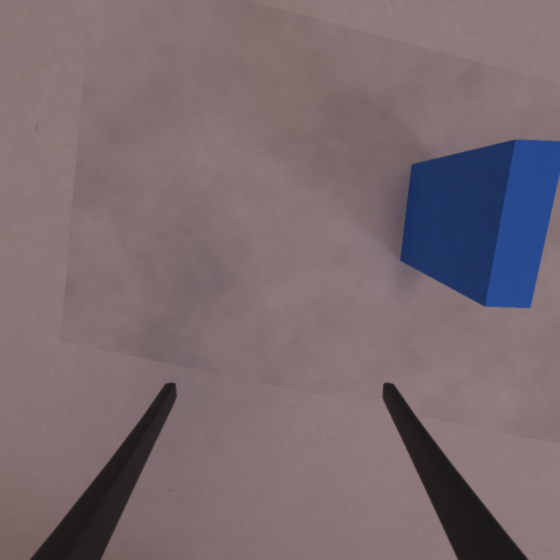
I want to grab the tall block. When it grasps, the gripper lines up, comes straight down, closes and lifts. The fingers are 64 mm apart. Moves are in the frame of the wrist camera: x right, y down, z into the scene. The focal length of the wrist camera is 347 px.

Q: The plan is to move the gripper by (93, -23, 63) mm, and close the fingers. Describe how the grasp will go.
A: The fingers miss it, and close on air.
